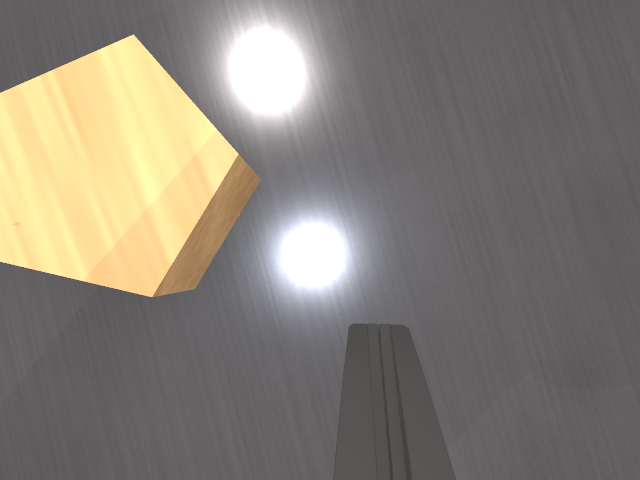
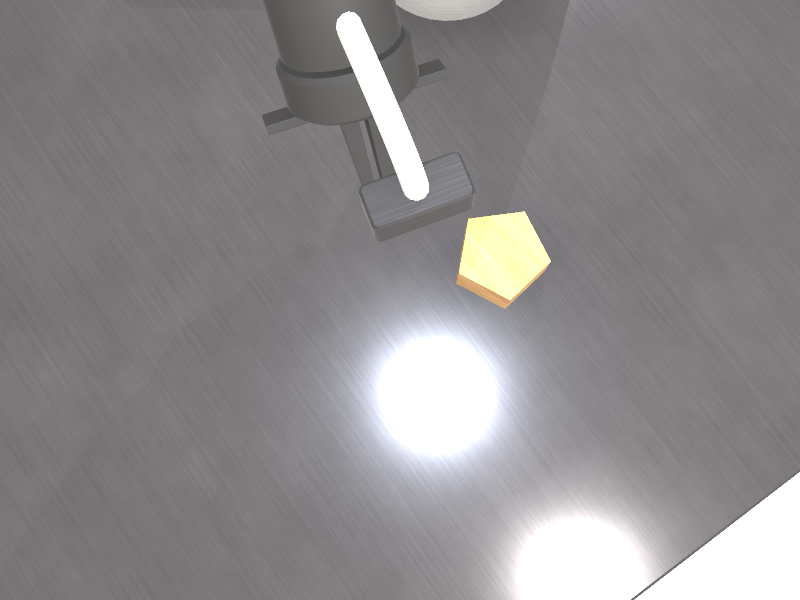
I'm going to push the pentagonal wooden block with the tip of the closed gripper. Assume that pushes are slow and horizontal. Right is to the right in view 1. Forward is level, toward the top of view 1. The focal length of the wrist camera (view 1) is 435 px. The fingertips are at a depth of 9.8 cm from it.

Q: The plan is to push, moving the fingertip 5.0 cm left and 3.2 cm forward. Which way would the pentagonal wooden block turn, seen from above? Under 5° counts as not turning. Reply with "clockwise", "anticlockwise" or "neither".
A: neither

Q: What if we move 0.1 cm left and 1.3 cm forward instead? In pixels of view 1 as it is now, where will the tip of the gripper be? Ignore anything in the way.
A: (370, 271)
